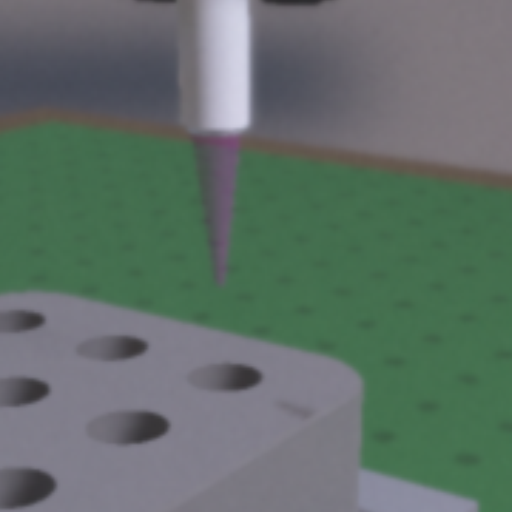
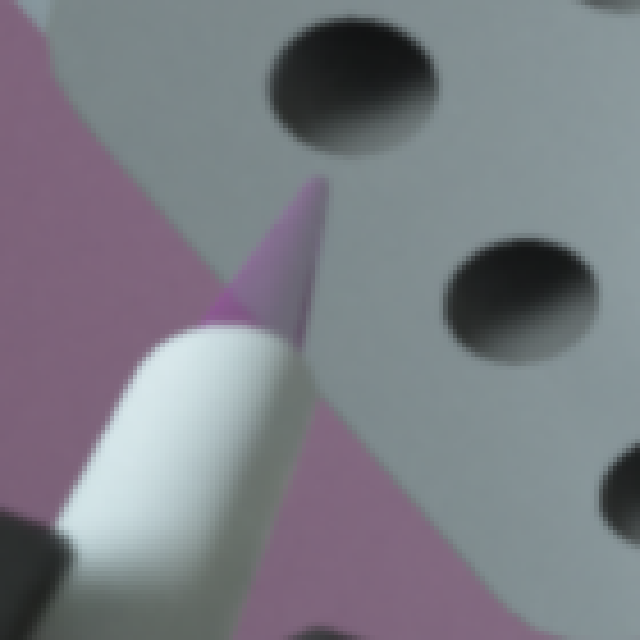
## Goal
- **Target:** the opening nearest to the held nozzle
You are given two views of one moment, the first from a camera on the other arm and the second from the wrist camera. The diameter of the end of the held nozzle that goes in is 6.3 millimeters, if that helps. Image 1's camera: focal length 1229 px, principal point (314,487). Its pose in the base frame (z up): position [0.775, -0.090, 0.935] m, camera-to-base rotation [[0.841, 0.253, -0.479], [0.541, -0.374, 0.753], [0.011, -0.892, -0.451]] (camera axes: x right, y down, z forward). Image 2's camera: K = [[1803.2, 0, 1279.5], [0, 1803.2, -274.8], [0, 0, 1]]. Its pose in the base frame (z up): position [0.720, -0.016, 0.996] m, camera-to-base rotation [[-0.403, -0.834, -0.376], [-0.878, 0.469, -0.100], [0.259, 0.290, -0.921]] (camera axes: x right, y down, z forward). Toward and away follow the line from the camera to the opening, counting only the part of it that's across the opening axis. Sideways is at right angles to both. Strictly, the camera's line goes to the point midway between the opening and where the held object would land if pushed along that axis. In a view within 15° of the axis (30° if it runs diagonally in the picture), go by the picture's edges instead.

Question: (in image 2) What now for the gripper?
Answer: It's lined up and straight, so guide it straight in.
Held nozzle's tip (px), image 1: (219,284)
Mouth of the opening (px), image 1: (224,377)
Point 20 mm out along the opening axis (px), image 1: (221,238)
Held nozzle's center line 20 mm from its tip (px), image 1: (215,134)
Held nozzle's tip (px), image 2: (319,184)
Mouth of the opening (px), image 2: (354,87)
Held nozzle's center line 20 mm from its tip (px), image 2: (232,381)
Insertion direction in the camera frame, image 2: [-0.26, -0.29, 0.92]
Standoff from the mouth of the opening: 14 mm
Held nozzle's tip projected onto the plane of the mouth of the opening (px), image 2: (364,81)
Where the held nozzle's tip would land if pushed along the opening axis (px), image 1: (221,379)
